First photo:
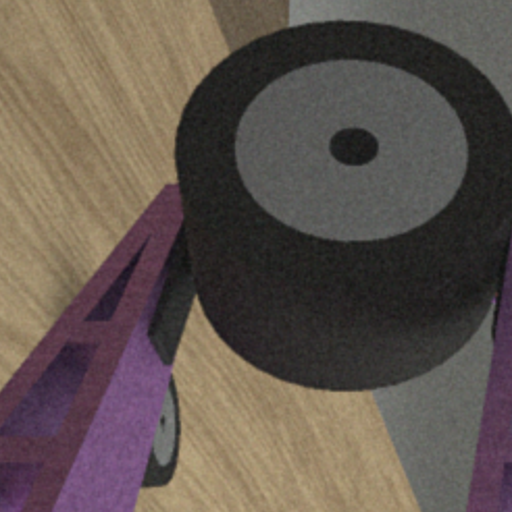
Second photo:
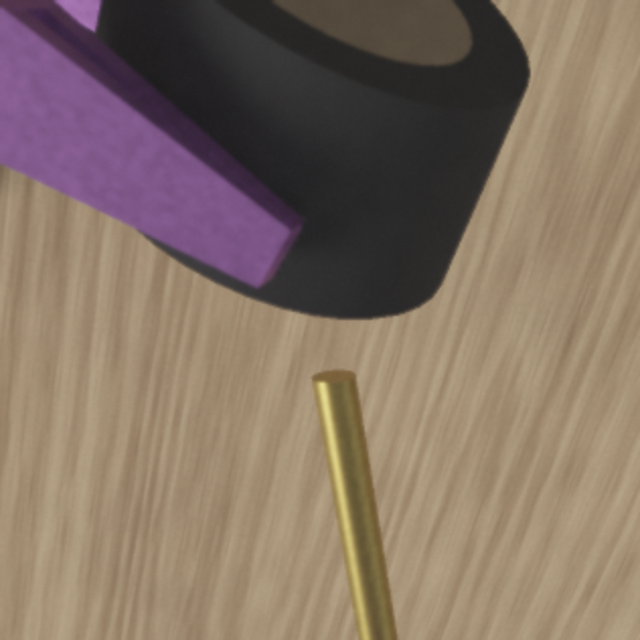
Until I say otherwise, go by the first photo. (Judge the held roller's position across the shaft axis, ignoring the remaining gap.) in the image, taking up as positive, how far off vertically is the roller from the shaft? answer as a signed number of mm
-3 mm
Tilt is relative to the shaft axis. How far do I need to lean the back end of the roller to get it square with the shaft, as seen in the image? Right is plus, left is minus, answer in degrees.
-13°
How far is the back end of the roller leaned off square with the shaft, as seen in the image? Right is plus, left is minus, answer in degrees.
13°
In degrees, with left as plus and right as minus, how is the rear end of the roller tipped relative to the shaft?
-13°
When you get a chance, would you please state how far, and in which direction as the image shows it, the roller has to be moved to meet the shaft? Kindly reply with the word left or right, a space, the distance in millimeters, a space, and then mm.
right 1 mm
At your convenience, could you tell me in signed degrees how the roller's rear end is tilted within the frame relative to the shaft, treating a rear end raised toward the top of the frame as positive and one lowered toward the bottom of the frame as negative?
+30°
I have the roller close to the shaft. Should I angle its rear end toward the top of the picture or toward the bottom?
Bottom
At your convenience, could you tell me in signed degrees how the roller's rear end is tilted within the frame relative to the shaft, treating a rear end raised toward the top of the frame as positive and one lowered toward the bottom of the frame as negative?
+30°
